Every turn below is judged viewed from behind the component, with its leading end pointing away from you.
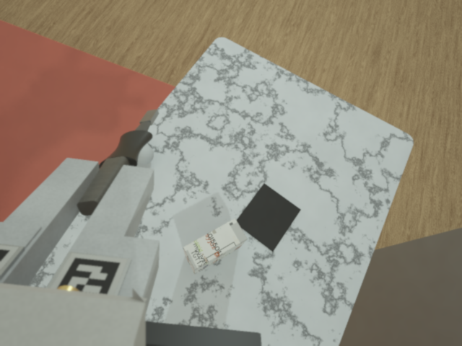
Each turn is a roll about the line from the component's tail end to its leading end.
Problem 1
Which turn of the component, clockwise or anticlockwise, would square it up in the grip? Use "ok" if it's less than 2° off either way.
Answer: Clockwise
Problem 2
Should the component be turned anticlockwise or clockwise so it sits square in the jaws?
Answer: Clockwise
